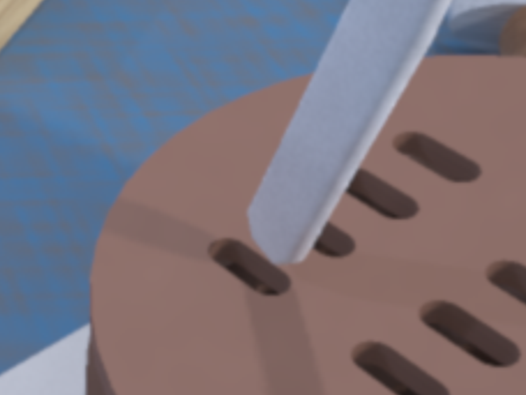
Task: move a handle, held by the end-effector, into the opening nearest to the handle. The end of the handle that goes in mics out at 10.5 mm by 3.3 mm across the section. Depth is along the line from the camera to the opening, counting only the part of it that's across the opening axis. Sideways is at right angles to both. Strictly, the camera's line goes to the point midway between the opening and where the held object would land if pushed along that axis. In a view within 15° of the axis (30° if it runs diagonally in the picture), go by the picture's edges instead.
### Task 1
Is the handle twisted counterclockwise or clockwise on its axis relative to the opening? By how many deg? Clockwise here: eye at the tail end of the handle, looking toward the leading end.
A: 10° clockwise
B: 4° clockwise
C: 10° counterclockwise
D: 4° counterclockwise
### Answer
A
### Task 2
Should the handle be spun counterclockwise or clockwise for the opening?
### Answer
Counterclockwise
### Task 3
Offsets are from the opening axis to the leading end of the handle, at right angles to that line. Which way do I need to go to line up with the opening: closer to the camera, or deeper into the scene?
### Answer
Closer to the camera.
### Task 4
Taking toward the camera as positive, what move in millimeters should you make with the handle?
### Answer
1.2 mm
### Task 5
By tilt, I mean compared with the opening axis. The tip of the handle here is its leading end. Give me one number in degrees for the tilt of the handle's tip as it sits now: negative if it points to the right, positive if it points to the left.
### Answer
+9°
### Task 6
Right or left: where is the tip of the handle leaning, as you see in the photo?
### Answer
left
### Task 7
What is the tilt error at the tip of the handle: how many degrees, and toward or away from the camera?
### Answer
8° away from the camera
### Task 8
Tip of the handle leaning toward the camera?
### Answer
No
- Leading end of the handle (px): [268, 247]
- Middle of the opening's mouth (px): [248, 266]
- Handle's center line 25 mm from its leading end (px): [322, 146]
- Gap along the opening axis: 3.4 mm
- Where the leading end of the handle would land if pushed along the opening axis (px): [265, 263]
